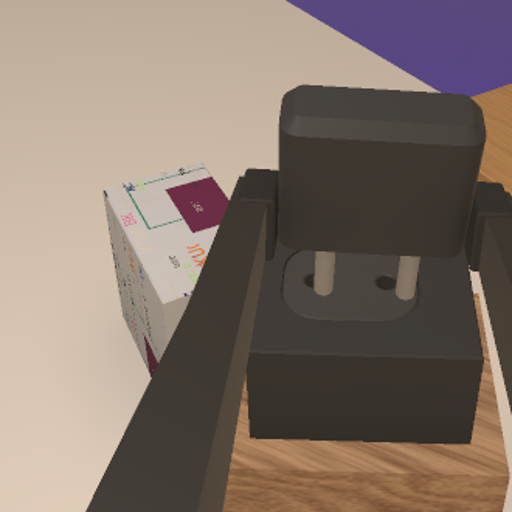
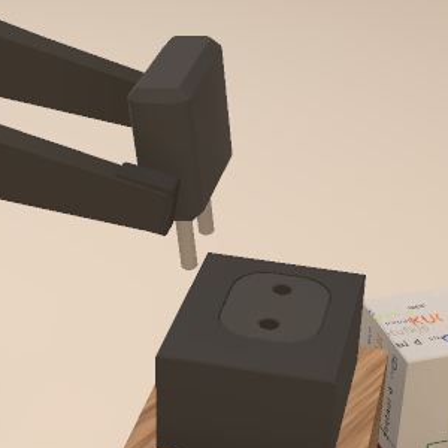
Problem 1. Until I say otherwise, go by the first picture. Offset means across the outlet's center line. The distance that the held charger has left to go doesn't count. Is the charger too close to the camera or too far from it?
Too close
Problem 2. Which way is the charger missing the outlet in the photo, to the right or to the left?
It's missing it to the right.
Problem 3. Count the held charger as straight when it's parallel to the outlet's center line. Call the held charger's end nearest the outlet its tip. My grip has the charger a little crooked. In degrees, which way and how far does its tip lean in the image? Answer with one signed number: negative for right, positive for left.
2°
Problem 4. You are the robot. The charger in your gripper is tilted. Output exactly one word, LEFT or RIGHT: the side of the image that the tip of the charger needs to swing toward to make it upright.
RIGHT
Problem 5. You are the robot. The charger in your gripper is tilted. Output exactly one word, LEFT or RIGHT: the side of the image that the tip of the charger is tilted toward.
LEFT
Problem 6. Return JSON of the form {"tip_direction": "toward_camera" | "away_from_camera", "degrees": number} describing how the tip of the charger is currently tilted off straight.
{"tip_direction": "away_from_camera", "degrees": 6}
